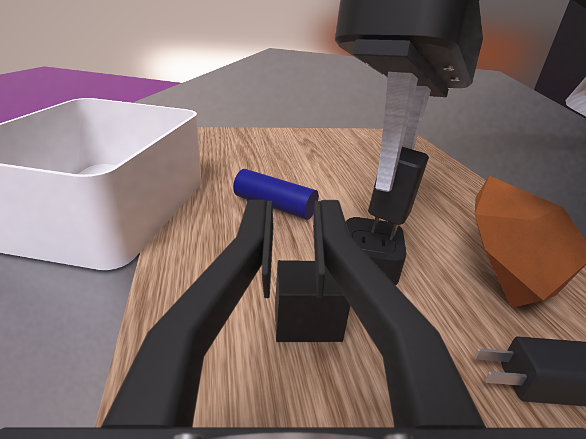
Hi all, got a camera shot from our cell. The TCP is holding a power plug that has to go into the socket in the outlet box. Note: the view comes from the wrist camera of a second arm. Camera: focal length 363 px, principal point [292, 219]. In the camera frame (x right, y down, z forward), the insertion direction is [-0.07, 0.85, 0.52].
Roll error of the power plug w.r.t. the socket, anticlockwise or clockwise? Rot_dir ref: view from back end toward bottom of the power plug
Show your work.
Across its bottom, its midline runs from [372, 230] to [393, 238]
Matched to the socket, that would run from [371, 232] to [393, 236]
So it's rolled about 20° clockwise
So: clockwise

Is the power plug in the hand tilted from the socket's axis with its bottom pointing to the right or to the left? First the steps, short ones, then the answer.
Bottom at [382, 234]
50 mm back along its center line: [403, 165]
If it were straight, that would be at [399, 163]
The difference has a component of 3.7 px to the right
At about 1.78 px/mm, that's 3.7 / 1.78 = 2.1 mm
Its back end leans asin(2.1 / 50) = 2° that way, so its bottom points to the left
So: left

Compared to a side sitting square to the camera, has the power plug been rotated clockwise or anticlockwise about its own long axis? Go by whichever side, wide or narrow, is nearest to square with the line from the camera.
clockwise

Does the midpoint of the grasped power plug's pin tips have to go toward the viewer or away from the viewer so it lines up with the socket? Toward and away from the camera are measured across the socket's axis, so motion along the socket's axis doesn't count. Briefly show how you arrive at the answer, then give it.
Bottom at [382, 234], socket at [373, 241]
Gap along the axis ≈ 3.6 mm
Pushed straight in, it lands at [381, 238]
Its miss has a component of 4.2 px away from the viewer
Scale that way ≈ 0.82 px/mm
Offset = 4.2 / 0.82 = 5.1 mm
So: toward

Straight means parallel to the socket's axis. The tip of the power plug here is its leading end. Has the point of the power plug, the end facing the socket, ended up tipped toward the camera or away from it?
Away from it

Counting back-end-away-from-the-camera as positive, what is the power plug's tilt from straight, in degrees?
-2 degrees

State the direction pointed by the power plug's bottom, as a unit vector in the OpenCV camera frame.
[-0.10, 0.82, 0.56]

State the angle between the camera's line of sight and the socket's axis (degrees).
57°

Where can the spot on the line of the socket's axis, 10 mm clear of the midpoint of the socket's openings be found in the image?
[376, 228]

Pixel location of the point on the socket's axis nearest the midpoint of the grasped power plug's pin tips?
[374, 236]
